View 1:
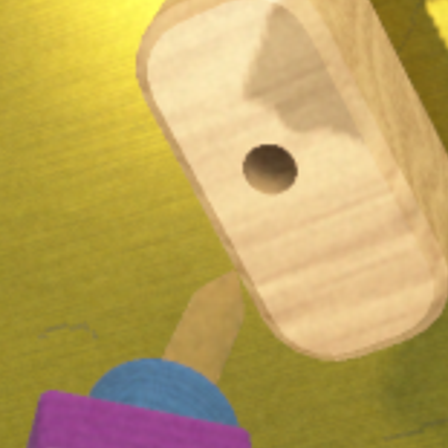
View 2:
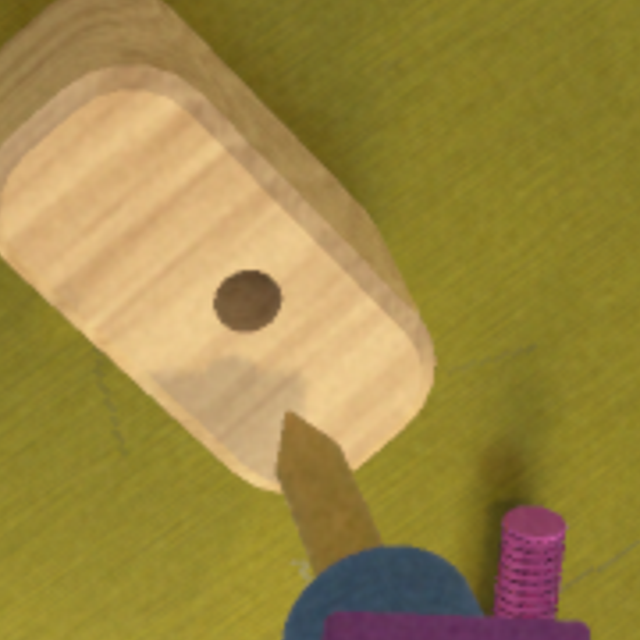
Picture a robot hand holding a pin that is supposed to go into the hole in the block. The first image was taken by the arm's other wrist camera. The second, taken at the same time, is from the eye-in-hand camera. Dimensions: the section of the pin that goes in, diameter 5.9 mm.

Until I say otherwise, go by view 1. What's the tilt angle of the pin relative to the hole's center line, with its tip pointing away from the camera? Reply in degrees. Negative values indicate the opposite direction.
1
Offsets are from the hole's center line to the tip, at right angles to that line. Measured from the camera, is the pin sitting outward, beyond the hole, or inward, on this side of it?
Outward
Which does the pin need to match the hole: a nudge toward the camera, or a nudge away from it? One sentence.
It needs a nudge toward the camera.
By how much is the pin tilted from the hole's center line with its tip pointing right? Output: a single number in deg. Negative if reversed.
3
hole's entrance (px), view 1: [270, 169]
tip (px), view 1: [233, 273]
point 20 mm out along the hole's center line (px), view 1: [246, 240]
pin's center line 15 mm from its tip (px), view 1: [204, 337]
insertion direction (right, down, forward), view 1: [0.20, -0.29, 0.93]
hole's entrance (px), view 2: [247, 301]
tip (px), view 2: [289, 414]
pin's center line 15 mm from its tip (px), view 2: [325, 502]
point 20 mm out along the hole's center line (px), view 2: [276, 392]
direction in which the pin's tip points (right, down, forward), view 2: [-0.29, -0.33, 0.90]
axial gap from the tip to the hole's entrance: 26.3 mm
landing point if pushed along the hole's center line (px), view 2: [250, 292]
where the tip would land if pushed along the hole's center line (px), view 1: [266, 175]
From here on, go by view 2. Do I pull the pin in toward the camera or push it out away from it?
Push it out away from the camera, 0.9 mm.
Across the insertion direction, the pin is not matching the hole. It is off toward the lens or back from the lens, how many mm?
Toward the lens, 0.9 mm.
